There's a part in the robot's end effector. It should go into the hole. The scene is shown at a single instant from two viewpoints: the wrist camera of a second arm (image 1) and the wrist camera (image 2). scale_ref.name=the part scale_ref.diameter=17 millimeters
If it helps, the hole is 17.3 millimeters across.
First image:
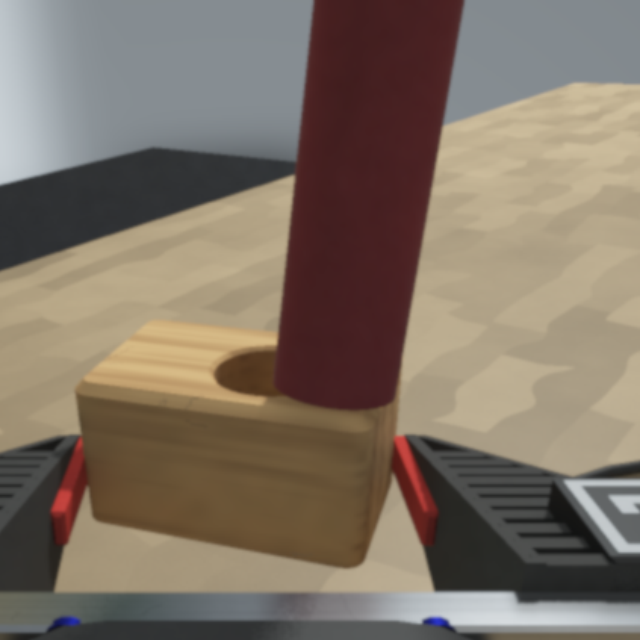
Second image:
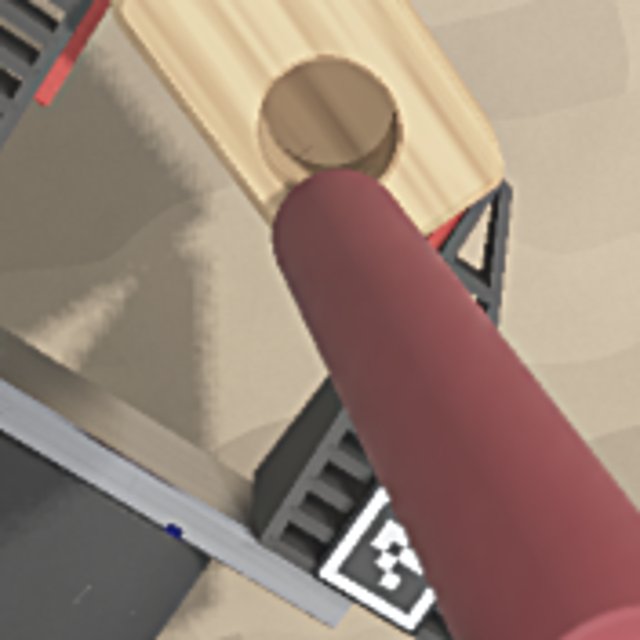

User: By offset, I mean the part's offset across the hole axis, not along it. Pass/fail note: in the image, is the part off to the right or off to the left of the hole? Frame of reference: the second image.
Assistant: Off to the right

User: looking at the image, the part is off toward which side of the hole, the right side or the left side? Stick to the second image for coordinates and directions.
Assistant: the right side

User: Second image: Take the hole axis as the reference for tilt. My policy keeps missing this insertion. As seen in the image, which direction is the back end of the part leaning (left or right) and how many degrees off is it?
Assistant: Right, 8 degrees

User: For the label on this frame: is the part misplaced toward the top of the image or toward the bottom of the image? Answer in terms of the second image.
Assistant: Bottom

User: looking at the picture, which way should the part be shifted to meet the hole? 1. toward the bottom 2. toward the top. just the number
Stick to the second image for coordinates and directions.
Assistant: 2

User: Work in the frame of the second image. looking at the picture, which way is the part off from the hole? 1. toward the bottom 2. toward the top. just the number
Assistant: 1
